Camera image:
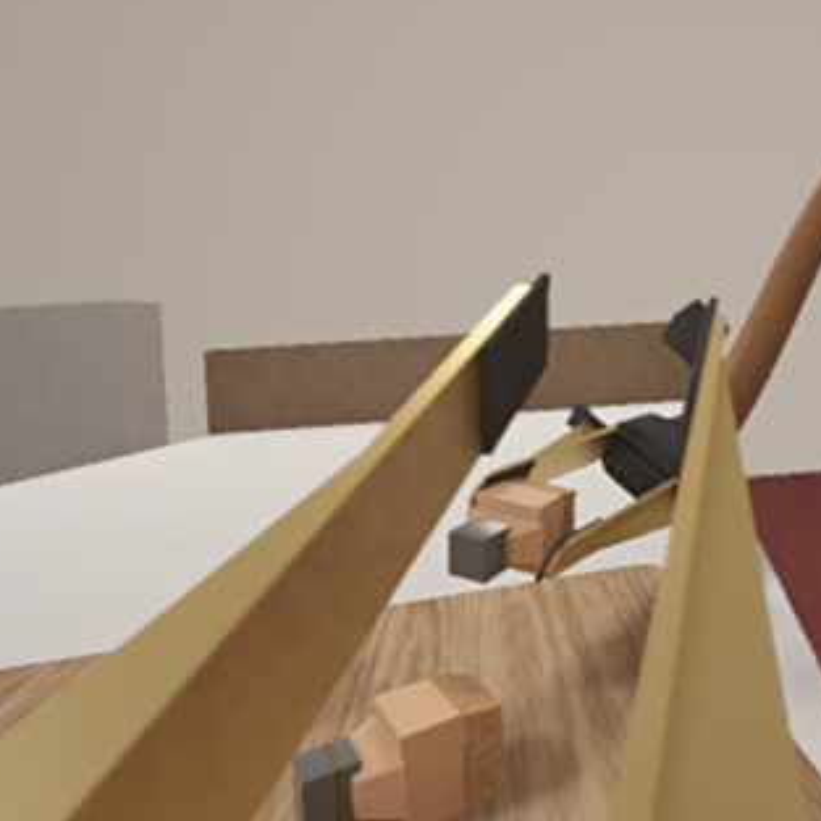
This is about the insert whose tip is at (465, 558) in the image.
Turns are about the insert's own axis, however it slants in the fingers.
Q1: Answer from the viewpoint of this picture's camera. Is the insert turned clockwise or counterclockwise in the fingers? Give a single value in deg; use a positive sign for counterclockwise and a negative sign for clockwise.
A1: 28.2

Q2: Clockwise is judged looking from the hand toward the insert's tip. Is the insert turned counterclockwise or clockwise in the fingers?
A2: clockwise
